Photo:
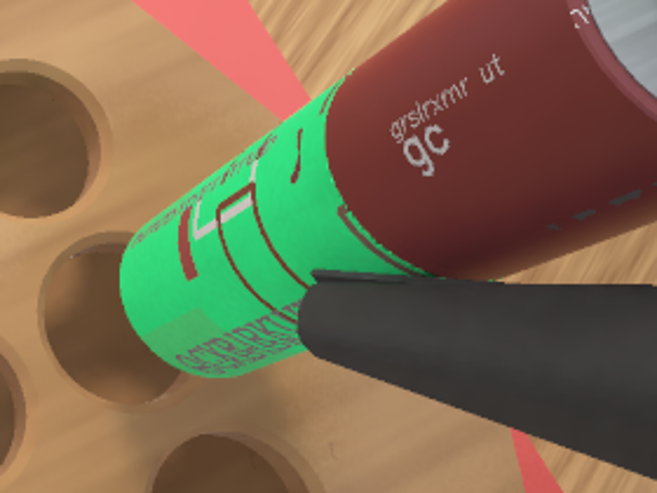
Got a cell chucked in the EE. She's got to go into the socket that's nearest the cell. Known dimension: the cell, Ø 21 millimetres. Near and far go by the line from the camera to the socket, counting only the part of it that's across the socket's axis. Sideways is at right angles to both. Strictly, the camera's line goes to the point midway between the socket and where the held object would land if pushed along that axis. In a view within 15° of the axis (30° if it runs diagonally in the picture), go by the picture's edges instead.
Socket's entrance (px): (128, 320)
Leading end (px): (202, 292)
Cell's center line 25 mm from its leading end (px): (320, 228)
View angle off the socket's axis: 24.5°
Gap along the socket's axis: 11 mm
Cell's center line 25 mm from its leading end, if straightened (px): (315, 239)
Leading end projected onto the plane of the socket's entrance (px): (164, 310)
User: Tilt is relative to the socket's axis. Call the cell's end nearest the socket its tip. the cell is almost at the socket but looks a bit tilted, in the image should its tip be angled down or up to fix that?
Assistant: its tip should be angled up.
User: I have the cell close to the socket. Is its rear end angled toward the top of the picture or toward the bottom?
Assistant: Top
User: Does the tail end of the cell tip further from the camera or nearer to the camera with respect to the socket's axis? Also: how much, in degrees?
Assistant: 2.5° further
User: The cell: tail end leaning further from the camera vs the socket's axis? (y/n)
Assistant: Yes
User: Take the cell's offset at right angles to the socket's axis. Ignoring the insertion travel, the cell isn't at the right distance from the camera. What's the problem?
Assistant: It's too far from the camera.
